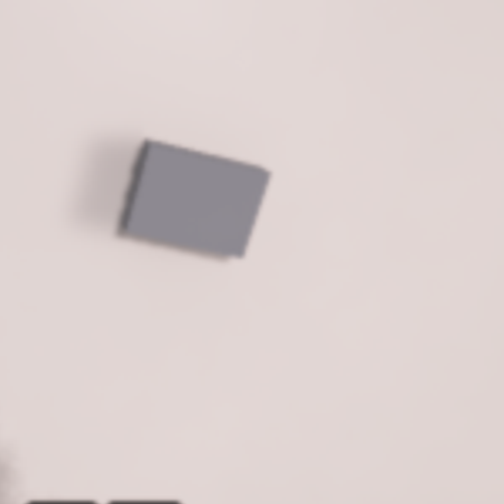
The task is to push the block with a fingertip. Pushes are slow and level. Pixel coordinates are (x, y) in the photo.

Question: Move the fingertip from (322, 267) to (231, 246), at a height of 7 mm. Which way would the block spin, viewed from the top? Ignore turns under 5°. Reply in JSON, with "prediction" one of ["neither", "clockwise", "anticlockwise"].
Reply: {"prediction": "clockwise"}
